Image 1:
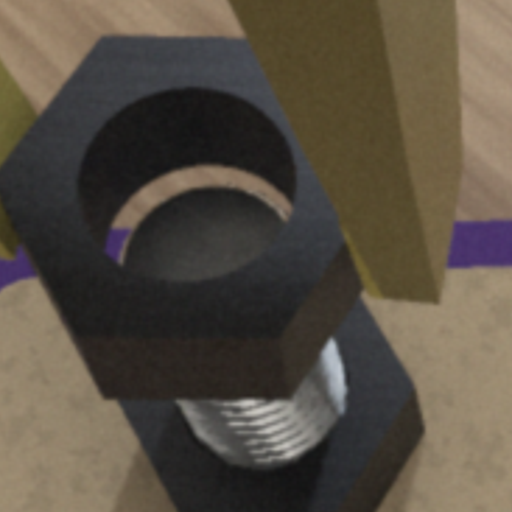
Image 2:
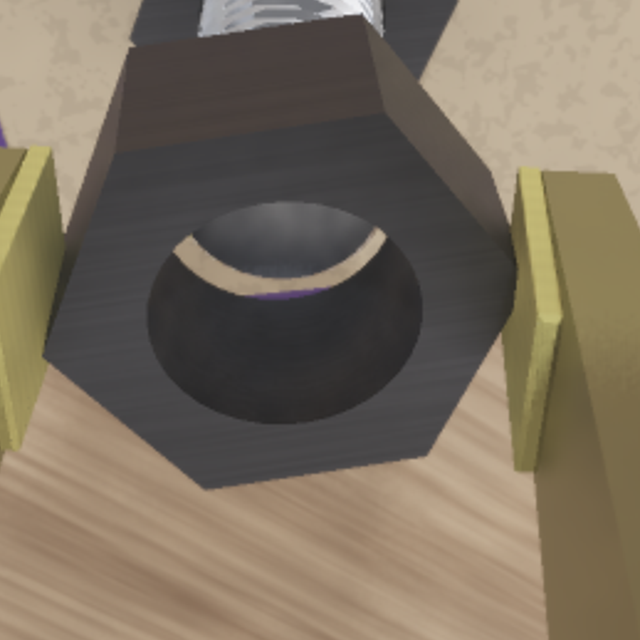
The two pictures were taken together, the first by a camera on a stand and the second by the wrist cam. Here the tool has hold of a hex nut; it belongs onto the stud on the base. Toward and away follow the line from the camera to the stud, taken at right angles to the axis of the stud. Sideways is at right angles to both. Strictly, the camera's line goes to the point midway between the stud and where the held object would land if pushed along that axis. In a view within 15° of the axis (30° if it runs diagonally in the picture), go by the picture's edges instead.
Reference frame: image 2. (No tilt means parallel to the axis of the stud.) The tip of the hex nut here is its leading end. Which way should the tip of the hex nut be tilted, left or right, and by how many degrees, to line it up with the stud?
Right, 5 degrees
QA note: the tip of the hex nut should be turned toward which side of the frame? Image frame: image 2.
Right
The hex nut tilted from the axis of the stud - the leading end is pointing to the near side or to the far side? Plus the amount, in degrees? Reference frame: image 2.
Far side, 1°
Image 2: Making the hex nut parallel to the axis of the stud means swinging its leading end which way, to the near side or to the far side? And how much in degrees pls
Near side, 1°
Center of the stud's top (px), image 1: [209, 263]
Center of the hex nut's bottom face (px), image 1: [206, 255]
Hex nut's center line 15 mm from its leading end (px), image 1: [192, 202]
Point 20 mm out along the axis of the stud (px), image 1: [177, 191]
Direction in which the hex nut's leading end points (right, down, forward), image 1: [-0.07, 0.39, 0.92]
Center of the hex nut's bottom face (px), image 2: [277, 201]
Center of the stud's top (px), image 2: [279, 193]
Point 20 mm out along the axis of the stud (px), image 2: [270, 307]
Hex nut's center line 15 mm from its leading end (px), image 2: [283, 285]
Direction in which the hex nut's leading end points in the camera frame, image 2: [-0.09, -0.58, 0.81]
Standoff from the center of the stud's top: 1.9 mm
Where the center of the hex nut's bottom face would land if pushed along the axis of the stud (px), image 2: [278, 191]
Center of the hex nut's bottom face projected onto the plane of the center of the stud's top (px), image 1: [208, 261]
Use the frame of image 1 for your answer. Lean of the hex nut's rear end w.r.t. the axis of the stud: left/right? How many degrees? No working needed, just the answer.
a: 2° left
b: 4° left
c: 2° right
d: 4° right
d
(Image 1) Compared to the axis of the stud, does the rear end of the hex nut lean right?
Yes
